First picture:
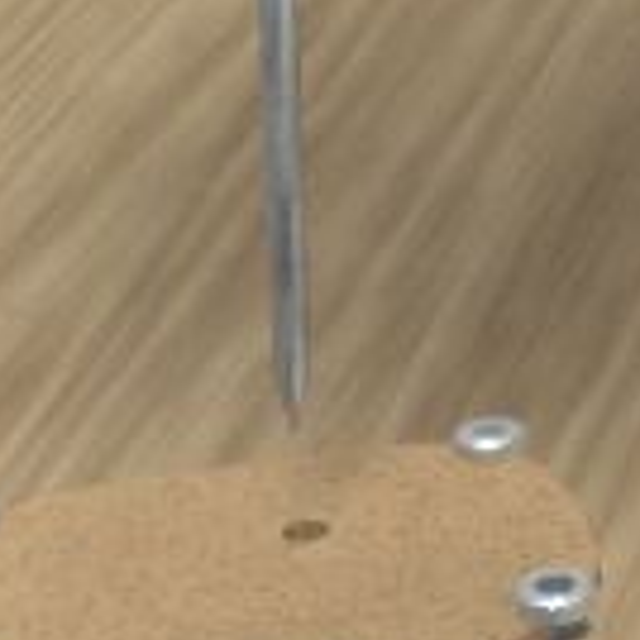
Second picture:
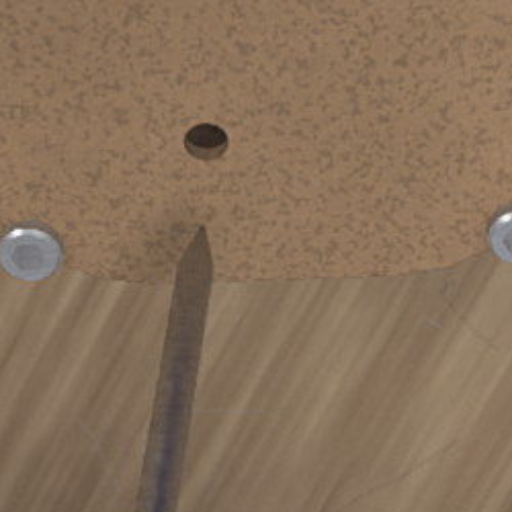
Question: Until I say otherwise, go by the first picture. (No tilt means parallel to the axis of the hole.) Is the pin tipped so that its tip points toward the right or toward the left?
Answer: Its tip points toward the left.

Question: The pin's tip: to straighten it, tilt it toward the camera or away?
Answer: Away, by 11°.

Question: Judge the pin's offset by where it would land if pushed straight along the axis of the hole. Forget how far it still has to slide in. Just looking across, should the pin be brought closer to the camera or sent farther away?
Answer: closer

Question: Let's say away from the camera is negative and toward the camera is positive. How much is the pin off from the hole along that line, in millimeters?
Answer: -4.3 mm
